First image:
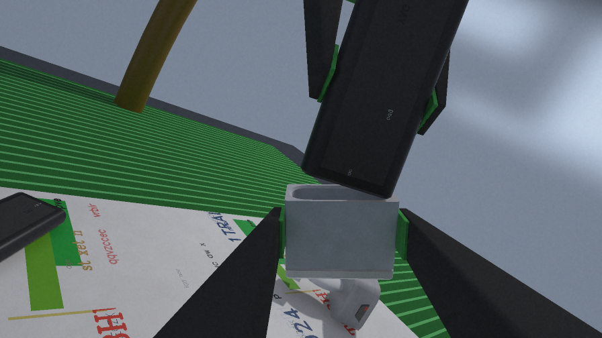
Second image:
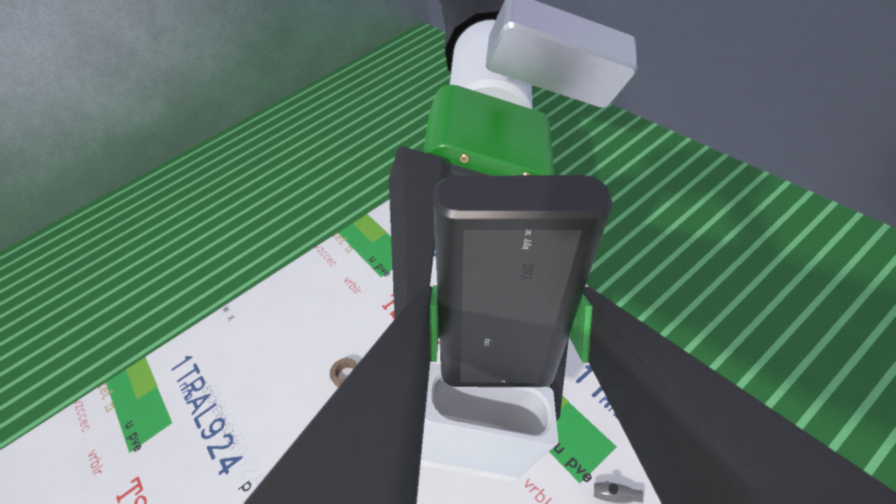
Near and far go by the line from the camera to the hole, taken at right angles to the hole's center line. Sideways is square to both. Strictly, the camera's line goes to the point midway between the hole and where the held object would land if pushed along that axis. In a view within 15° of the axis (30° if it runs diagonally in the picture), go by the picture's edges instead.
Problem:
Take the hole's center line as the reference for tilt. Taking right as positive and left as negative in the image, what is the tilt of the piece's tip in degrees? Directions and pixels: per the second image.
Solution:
12°
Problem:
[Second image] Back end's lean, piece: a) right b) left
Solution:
b
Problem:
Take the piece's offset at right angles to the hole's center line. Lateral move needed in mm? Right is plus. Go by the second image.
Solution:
6 mm
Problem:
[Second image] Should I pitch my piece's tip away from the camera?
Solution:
No.
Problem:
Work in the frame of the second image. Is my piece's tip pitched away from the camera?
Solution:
Yes.
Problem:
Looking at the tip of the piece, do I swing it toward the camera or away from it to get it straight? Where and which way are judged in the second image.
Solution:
Toward
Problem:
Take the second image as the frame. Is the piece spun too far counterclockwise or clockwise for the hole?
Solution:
Counterclockwise
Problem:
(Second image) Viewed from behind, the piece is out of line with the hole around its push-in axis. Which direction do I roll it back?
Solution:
Clockwise
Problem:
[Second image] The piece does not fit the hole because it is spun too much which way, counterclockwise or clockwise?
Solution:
counterclockwise
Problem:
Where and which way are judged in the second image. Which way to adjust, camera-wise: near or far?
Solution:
Near.
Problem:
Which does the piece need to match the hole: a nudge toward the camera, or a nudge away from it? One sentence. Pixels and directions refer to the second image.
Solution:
It needs a nudge toward the camera.
